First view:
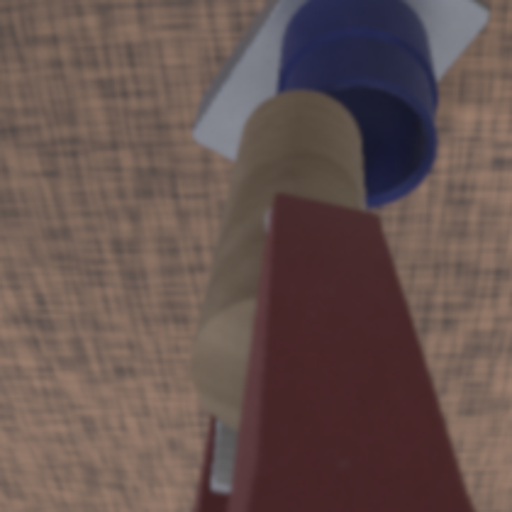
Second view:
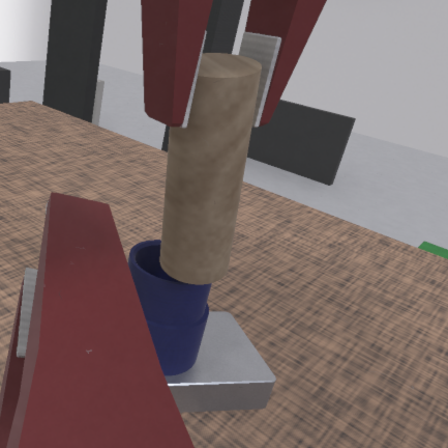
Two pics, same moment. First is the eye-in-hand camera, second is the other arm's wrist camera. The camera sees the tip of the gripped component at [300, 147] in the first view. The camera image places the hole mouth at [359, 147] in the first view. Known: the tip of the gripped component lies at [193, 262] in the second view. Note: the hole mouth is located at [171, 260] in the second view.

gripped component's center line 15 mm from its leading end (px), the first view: [297, 178]
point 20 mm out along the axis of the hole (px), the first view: [361, 203]
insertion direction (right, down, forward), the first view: [0.03, -0.64, 0.77]
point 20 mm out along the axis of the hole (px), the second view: [181, 216]
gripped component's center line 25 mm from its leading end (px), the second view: [200, 206]
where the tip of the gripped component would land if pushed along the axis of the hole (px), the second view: [189, 278]
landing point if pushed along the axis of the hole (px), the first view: [301, 127]
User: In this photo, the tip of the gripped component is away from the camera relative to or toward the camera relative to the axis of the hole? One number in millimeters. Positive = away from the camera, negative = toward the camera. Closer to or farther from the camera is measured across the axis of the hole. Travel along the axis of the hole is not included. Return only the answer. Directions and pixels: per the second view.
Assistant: -11
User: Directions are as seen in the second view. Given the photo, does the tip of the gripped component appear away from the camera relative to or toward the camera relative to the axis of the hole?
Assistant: toward
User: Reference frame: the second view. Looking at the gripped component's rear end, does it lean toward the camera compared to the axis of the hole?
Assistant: yes
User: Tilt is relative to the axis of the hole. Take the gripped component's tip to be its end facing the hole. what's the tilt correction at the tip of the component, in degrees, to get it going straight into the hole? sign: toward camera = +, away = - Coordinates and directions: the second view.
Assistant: +9°
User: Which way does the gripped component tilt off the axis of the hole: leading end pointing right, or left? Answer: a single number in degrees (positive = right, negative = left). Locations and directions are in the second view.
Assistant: 6
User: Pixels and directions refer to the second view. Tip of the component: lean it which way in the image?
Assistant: Left
